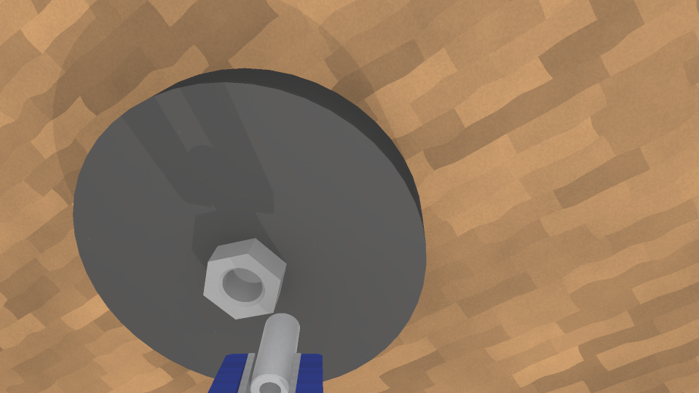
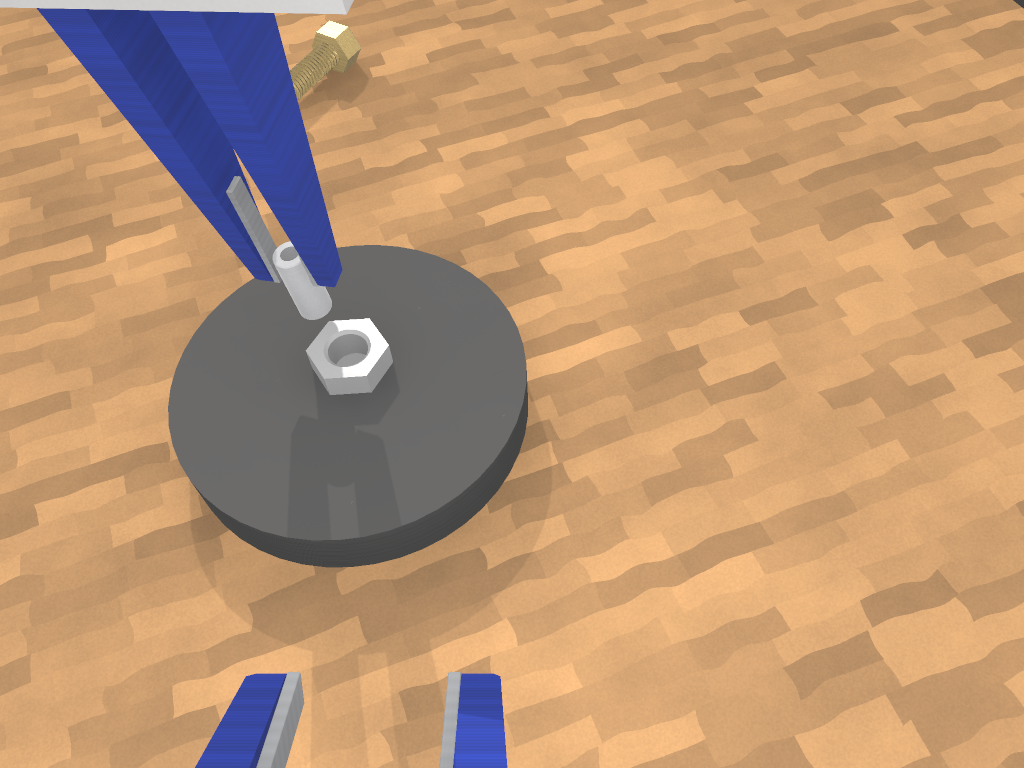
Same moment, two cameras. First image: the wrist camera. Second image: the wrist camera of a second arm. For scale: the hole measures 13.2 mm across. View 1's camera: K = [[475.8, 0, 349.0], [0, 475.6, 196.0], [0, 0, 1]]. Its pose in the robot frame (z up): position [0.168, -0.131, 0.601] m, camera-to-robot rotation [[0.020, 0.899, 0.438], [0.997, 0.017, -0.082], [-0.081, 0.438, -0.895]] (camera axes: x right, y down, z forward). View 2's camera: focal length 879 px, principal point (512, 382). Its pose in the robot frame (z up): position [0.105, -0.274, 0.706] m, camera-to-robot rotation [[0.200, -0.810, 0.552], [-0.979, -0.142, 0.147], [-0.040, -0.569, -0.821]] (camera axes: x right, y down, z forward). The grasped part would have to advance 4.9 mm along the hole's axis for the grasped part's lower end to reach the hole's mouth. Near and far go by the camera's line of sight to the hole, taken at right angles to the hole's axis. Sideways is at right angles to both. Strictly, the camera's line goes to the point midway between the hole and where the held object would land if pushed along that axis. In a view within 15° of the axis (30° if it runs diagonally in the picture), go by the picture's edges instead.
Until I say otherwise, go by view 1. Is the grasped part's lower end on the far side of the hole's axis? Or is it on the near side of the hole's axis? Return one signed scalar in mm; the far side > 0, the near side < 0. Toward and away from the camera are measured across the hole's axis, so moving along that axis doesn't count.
5.3
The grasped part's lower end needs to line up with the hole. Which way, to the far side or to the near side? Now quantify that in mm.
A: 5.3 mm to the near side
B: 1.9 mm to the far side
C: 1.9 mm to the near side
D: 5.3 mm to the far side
A
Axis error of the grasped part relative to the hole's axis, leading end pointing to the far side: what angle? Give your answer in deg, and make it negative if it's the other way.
4
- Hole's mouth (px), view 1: (241, 287)
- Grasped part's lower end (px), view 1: (282, 327)
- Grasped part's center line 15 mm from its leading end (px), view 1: (275, 361)
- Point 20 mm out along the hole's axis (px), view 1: (221, 331)
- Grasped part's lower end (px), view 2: (315, 306)
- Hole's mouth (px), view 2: (347, 347)
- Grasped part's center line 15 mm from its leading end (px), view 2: (301, 276)
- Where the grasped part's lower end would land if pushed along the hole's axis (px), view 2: (319, 316)
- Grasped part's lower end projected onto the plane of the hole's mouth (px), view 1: (285, 317)
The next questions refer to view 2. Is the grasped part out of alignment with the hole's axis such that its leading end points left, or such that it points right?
Right
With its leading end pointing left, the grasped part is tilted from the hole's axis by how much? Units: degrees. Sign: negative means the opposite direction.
-5
